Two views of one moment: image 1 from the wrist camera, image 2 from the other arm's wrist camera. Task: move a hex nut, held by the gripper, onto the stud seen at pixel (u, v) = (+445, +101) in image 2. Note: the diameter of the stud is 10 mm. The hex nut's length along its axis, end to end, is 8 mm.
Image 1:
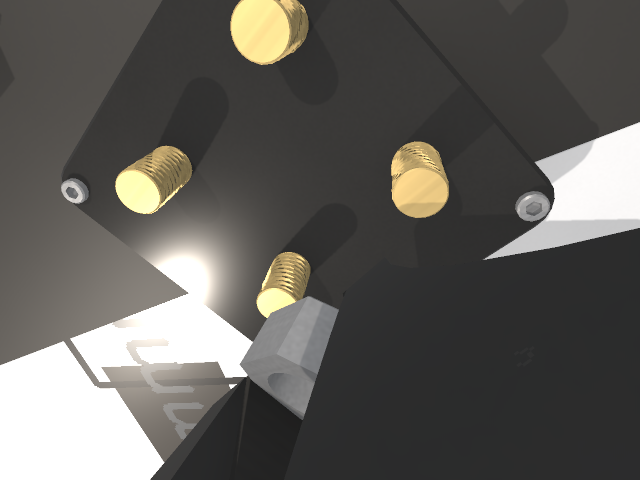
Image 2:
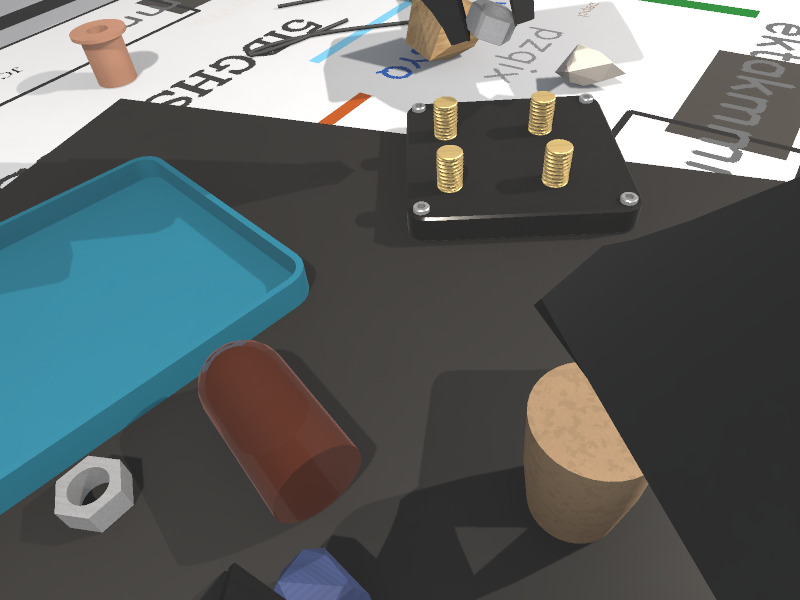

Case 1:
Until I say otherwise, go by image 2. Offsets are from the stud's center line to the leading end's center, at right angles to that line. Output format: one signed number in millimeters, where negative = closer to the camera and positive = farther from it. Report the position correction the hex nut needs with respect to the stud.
0.7
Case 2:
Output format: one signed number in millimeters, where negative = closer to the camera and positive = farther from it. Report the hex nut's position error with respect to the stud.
-0.7
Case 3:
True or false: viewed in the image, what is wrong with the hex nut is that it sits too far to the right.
True
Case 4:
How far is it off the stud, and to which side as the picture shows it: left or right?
15.5 mm to the right
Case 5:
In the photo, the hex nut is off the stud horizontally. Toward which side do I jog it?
The left side
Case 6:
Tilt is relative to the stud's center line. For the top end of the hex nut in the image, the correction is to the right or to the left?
left
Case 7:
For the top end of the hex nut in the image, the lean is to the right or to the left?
right
